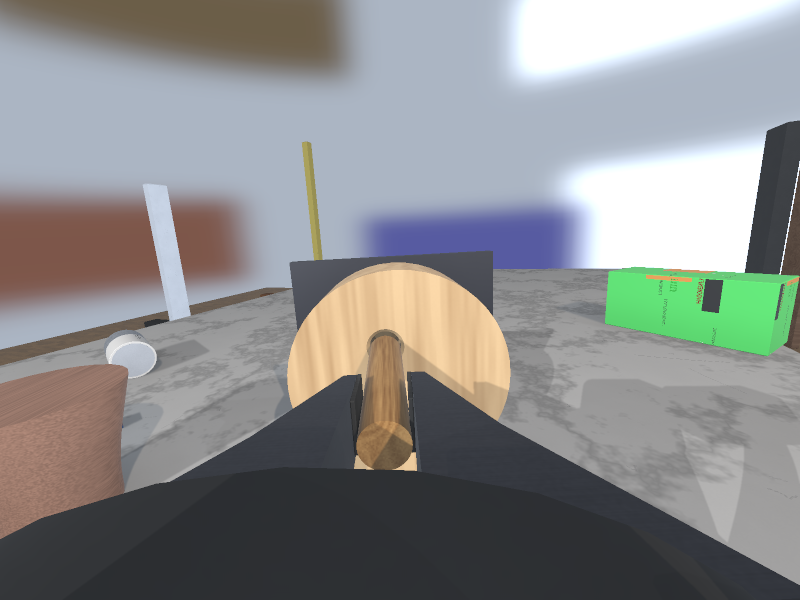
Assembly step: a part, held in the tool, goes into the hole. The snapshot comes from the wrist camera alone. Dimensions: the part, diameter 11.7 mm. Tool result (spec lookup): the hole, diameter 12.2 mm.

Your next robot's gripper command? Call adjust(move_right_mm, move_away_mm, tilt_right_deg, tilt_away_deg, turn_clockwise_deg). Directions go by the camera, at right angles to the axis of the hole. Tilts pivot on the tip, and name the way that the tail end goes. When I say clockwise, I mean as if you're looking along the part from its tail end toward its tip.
adjust(0.0, 0.0, 0, 0, 0)
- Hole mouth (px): x=385, y=347
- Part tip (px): x=385, y=350
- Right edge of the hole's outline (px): x=401, y=347
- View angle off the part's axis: 20.2°
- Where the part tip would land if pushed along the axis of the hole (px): x=385, y=347
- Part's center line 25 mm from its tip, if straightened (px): x=385, y=379
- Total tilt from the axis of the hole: 0.1°
